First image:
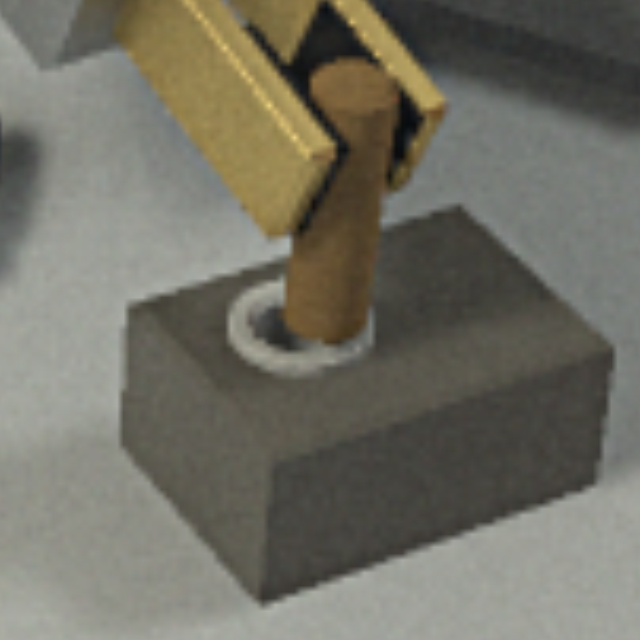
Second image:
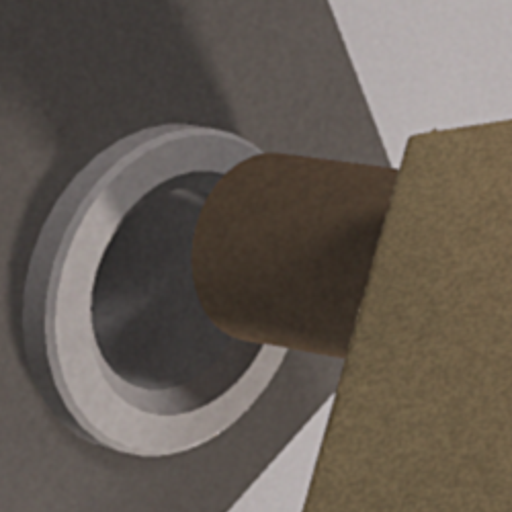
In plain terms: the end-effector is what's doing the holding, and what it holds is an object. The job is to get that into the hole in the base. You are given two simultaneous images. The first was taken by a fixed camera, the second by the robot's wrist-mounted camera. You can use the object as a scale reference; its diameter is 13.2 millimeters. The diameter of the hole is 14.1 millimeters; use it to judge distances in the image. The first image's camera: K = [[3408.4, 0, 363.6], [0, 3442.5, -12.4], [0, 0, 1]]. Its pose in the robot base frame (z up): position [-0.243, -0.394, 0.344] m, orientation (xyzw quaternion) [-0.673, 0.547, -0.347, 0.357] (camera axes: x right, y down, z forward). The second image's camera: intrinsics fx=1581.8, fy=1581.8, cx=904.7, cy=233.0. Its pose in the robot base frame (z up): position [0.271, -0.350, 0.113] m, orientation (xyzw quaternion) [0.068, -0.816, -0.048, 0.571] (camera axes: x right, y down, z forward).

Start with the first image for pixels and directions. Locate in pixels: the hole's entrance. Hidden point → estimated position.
[301, 320]
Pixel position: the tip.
[323, 323]
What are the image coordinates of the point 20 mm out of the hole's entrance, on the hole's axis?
[310, 213]
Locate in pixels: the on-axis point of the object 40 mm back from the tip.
[352, 104]
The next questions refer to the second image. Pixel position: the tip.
[250, 244]
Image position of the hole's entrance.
[192, 293]
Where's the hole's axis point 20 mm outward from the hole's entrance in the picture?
[432, 345]
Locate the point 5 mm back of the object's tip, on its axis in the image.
[307, 253]
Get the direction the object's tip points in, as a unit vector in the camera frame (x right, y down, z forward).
[-0.93, -0.12, 0.35]
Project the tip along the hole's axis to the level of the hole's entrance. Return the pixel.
[229, 240]
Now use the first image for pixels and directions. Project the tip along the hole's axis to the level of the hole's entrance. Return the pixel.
[323, 333]
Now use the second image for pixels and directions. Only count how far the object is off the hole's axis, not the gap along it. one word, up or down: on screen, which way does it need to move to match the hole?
down
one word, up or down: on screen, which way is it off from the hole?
up
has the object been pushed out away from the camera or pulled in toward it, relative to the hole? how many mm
pushed out away from the camera, 2 mm
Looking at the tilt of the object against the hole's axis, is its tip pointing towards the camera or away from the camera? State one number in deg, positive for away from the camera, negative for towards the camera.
1
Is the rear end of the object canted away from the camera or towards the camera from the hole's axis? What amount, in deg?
Towards, 1°
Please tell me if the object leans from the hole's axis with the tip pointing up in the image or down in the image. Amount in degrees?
Down, 2°
